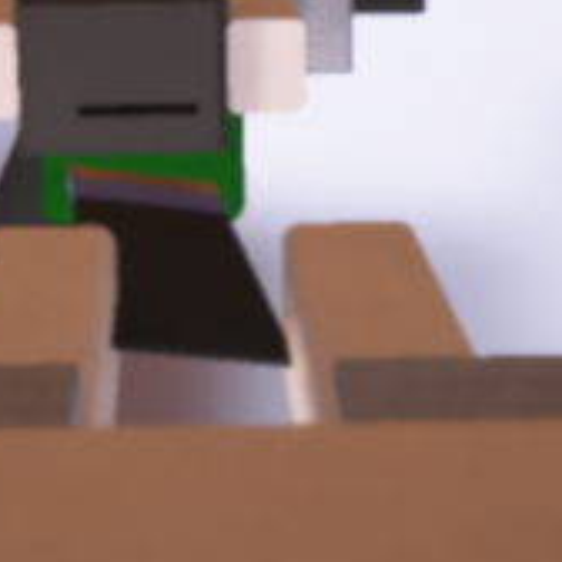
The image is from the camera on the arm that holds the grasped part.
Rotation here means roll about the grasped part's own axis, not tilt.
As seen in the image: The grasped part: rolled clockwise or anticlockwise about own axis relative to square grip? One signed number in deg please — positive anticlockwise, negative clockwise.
-11

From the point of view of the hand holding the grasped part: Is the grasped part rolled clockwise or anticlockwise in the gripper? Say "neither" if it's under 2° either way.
clockwise

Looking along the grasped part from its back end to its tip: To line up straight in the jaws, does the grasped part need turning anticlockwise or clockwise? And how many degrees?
anticlockwise, 11°
